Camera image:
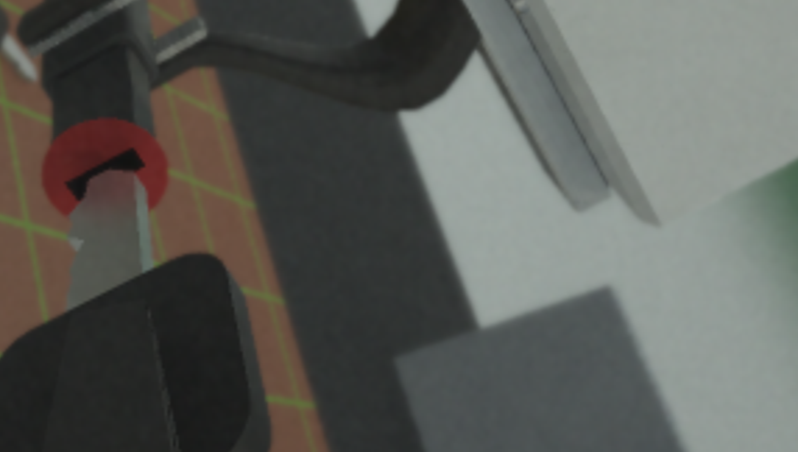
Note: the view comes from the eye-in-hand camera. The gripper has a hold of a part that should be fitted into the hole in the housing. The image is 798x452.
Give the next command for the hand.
It's lined up and straight, so guide it straight in.
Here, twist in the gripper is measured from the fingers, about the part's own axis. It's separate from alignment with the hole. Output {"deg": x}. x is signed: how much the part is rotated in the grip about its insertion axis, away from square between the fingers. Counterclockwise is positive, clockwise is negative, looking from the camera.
{"deg": 17}
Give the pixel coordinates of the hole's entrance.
(105, 174)
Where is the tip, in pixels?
(104, 182)
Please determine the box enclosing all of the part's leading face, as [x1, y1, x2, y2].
[89, 169, 120, 196]
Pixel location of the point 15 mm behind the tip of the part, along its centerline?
(109, 265)
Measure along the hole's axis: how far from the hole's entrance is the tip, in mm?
1 mm
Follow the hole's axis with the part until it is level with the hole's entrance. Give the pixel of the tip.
(104, 175)
